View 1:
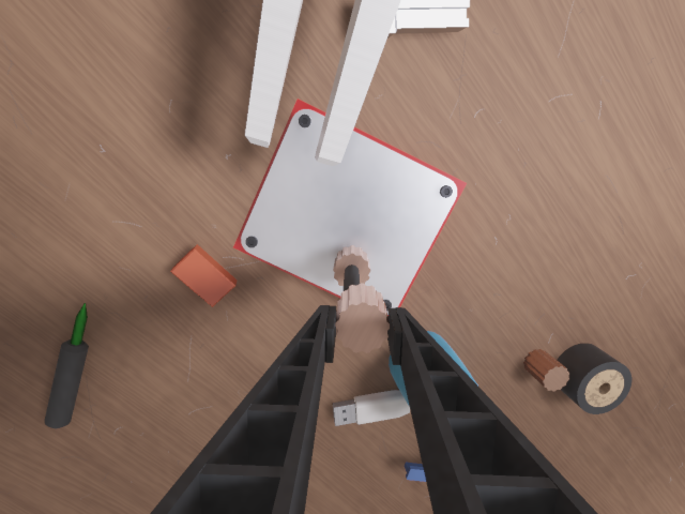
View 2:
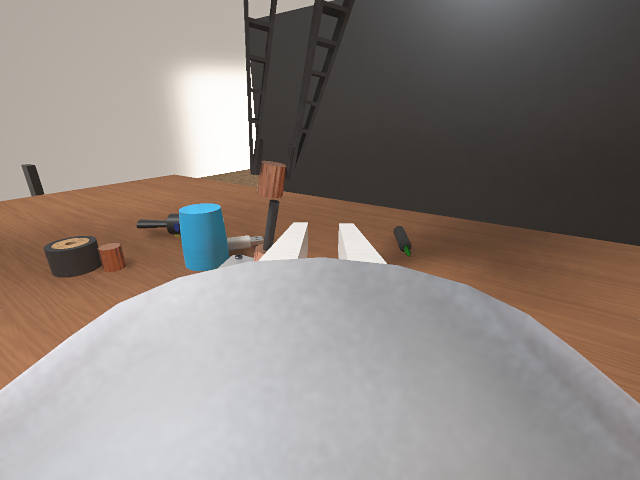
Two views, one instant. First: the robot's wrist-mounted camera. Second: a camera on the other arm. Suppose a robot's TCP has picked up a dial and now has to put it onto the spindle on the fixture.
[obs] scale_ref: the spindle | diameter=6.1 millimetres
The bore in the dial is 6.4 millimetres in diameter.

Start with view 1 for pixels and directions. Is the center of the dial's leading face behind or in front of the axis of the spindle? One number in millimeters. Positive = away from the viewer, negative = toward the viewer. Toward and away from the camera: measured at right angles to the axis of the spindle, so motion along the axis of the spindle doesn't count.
+2.7
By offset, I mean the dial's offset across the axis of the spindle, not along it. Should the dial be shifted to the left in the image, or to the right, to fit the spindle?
It should be shifted to the left.
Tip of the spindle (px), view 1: (351, 295)
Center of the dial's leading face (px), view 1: (361, 305)
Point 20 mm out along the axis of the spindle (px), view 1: (351, 315)
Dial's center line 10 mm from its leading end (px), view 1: (361, 317)
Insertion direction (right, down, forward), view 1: [0.02, -0.20, 0.98]
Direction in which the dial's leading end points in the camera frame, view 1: [0.02, -0.23, 0.97]
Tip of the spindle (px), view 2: (274, 201)
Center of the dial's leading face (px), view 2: (269, 194)
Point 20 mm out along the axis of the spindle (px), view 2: (279, 168)
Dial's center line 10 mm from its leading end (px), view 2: (271, 178)
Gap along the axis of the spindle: 3.2 mm
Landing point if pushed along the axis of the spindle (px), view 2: (268, 199)
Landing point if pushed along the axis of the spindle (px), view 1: (361, 302)
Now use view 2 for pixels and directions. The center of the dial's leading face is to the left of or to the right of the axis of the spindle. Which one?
Left
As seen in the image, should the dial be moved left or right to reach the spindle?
Right
